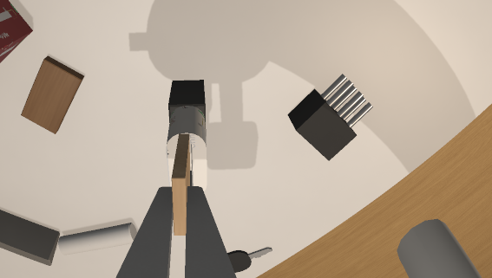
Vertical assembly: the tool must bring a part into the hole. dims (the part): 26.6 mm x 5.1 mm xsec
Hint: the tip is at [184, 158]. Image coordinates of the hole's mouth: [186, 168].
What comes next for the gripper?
Tilt the part's tail end 6 deg further from the camera, pivoting on its tip. Shift the part 1 mm to the right and 7 mm further from the camera. Then push it straight in.
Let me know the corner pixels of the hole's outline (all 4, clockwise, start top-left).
[179, 145], [190, 144], [192, 189], [181, 189]
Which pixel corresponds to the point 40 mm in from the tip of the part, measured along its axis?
[180, 201]
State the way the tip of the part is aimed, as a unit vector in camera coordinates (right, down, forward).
[0.02, -0.39, 0.92]
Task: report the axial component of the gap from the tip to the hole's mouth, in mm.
3 mm
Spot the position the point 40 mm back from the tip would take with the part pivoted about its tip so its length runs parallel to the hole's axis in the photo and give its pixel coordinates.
[182, 210]
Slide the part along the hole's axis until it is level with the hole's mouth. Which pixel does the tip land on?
[184, 155]
